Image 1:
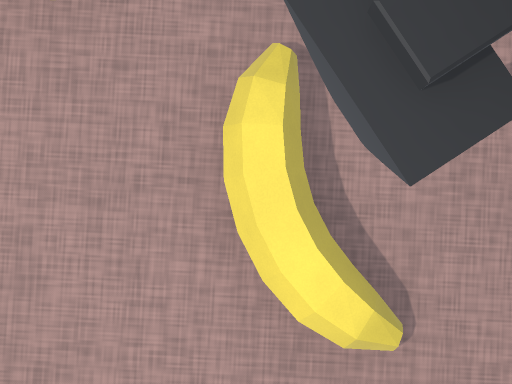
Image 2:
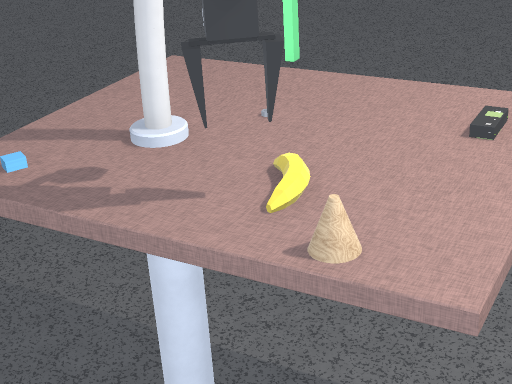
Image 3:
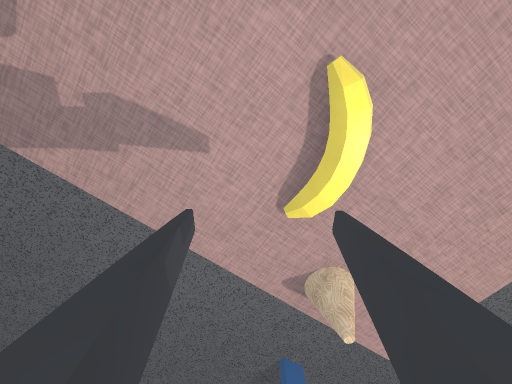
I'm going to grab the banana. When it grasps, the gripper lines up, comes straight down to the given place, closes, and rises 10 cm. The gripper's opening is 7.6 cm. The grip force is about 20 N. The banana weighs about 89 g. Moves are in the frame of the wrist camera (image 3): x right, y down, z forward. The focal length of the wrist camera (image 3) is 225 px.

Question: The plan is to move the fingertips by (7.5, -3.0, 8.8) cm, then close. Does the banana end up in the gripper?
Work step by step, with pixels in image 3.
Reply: Open fingertips: (300, 176) and (381, 176)
Their height above the table: 1.0 cm
Way in: clear.
The fingers overlap it by 2.1 cm from their tips.
Width at the pads: 4.0 cm
Once gripped, the pads press on it about 10° from head-on.
Weight: about 89 g
Center of mass: (335, 155), 2.1 cm horizontally from the middle of where it's gripped
The pads can hold that.
Answer: Yes

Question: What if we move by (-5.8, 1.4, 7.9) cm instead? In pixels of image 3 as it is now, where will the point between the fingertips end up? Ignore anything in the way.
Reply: (195, 225)

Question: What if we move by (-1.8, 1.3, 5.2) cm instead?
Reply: (238, 229)

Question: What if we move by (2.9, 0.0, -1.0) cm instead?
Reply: (322, 222)

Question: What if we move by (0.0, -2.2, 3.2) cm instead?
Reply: (262, 182)
